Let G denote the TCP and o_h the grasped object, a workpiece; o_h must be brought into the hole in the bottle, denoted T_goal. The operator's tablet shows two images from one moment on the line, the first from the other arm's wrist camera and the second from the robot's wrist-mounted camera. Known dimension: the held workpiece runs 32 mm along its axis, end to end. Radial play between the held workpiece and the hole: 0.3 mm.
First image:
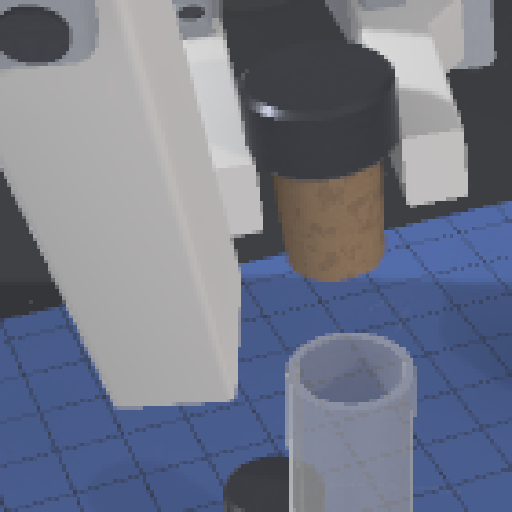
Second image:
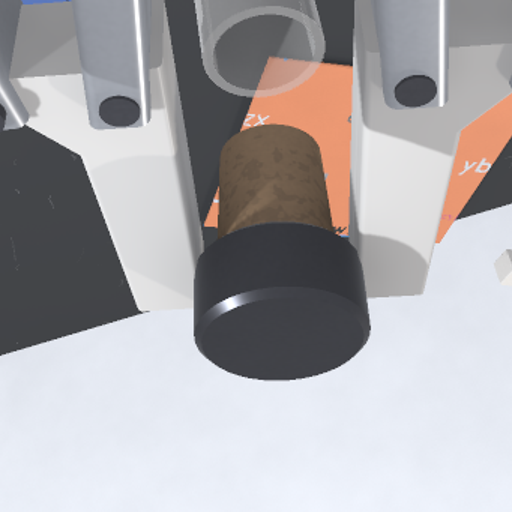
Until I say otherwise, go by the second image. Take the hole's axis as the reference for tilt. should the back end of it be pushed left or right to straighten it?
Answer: right
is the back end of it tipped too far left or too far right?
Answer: left
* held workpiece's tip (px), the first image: (336, 252)
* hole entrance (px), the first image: (350, 370)
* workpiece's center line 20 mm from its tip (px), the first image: (324, 144)
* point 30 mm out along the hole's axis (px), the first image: (349, 215)
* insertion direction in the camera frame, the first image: [-0.01, 0.88, 0.47]
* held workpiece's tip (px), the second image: (270, 157)
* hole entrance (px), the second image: (264, 53)
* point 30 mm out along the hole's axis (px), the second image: (290, 189)
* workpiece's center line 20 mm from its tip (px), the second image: (277, 265)
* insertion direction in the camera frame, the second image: [-0.10, -0.74, 0.67]
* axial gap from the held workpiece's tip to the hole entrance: 23 mm
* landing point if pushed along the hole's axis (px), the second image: (251, 55)
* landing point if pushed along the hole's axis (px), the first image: (337, 371)
